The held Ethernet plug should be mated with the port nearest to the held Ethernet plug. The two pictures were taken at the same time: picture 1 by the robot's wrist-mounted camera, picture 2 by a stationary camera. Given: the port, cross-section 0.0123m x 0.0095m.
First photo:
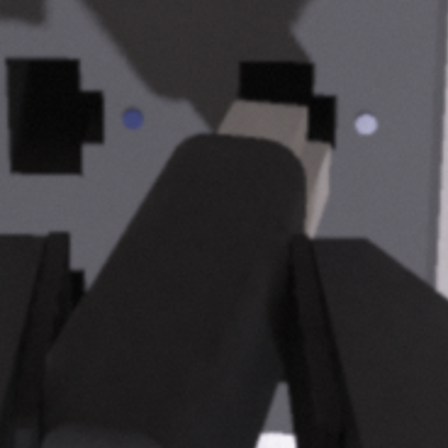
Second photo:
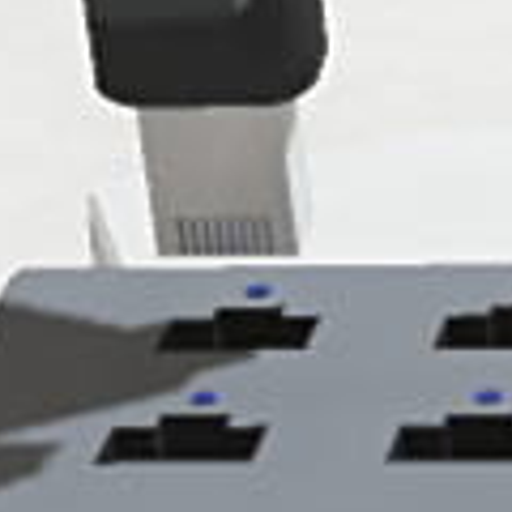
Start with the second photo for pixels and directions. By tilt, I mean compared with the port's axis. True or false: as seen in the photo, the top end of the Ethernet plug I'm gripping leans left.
True
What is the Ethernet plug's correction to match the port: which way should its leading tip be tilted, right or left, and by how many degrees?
Left, 2 degrees
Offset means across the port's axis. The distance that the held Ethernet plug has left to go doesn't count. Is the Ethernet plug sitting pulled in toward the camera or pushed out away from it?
Pulled in toward the camera, 1 mm.
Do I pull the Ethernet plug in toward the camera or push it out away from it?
Push it out away from the camera, 1 mm.
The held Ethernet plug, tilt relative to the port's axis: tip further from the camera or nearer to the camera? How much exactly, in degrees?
further, 10°
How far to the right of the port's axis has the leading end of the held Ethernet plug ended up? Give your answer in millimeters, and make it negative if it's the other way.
+1
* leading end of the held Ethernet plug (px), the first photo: (269,162)
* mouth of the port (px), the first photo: (275,121)
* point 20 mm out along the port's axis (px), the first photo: (276,211)
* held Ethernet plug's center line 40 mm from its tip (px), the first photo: (163,395)
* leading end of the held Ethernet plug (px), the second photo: (236,238)
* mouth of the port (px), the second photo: (238,333)
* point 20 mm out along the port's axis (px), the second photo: (216,96)
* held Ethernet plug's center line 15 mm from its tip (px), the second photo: (213,73)
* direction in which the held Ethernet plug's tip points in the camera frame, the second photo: [0.12, 0.92, 0.37]
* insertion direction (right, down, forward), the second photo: [0.09, 0.98, 0.20]
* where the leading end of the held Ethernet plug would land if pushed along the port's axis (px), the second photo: (245,336)
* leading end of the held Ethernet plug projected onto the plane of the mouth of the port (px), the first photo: (269,127)
